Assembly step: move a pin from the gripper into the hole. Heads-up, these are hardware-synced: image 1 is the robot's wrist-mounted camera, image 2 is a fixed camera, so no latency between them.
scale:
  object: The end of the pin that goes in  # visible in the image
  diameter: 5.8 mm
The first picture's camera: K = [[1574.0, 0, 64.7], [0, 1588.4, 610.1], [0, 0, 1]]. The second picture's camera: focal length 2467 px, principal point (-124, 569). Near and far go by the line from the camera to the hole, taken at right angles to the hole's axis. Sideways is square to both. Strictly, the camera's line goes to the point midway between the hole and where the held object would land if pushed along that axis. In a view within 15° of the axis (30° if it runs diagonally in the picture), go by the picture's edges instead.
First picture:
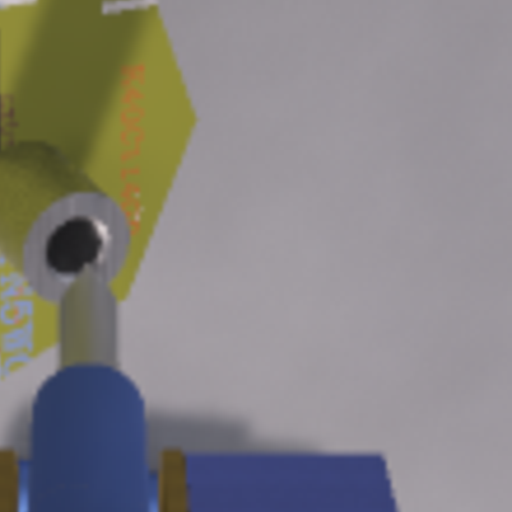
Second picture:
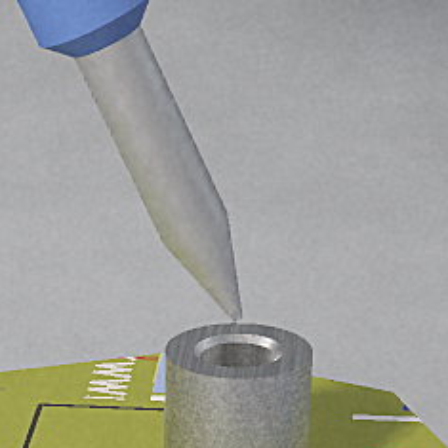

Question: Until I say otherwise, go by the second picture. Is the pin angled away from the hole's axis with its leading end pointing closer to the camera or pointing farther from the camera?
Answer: closer

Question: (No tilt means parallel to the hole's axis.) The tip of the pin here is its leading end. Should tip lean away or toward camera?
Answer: away

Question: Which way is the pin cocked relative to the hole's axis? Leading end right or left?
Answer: right

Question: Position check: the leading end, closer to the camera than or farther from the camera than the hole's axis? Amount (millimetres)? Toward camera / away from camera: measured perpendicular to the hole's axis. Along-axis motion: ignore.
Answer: 0.6 mm closer

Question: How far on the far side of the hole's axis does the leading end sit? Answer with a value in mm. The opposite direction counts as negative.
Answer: -0.6

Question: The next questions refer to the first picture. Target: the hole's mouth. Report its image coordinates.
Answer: (76, 249)

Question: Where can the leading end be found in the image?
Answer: (88, 267)

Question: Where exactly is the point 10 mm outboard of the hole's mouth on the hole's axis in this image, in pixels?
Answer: (119, 292)

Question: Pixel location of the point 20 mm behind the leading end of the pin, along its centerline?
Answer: (88, 367)

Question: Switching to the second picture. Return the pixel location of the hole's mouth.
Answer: (238, 350)

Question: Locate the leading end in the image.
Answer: (238, 319)

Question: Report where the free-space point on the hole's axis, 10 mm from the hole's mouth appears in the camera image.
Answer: (241, 237)

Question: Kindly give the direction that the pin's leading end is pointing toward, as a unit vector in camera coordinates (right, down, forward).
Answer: [0.45, 0.83, 0.32]

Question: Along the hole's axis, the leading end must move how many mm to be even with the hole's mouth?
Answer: 3.0 mm

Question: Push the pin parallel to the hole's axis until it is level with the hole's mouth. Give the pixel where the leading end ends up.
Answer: (237, 352)

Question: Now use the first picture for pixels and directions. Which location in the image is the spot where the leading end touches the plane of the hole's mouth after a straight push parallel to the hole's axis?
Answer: (76, 254)
